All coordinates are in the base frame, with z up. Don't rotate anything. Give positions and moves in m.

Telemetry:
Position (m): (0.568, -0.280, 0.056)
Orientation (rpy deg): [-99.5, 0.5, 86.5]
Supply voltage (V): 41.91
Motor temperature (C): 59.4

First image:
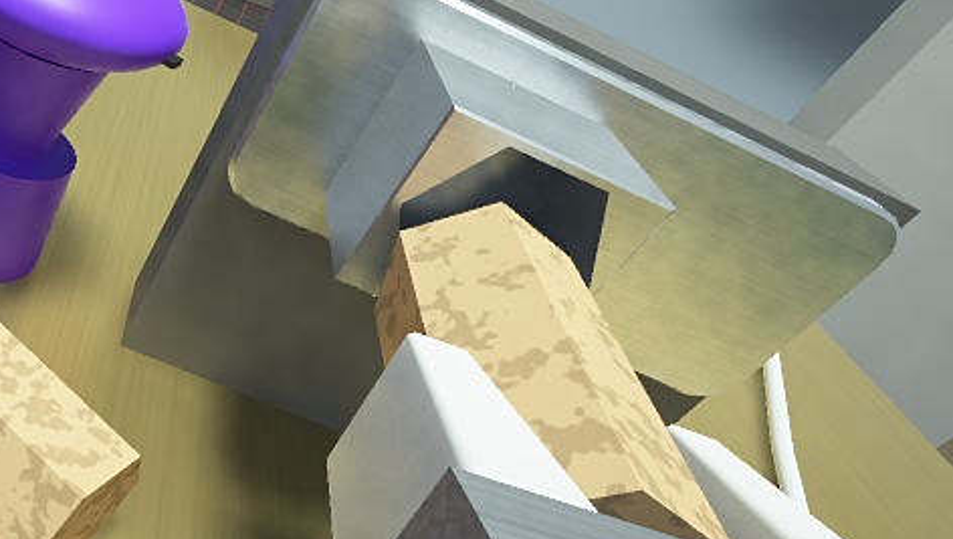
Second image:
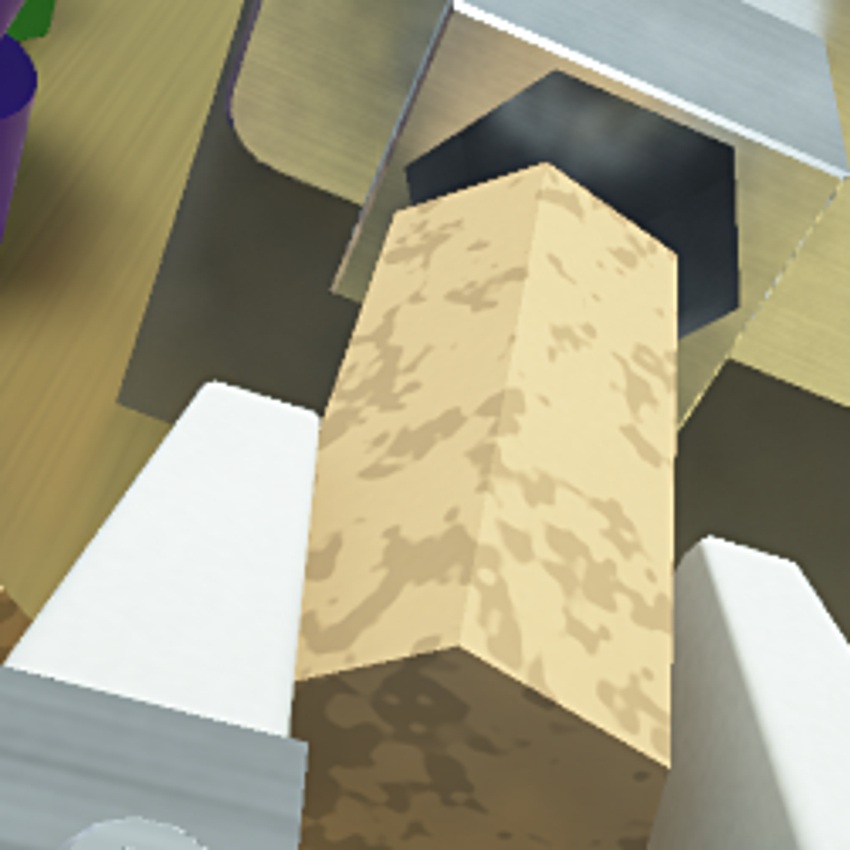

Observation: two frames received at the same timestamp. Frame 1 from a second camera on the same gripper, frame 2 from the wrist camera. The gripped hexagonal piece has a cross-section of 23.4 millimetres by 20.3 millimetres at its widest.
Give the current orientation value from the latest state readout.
[-99.5, 0.5, 86.5]
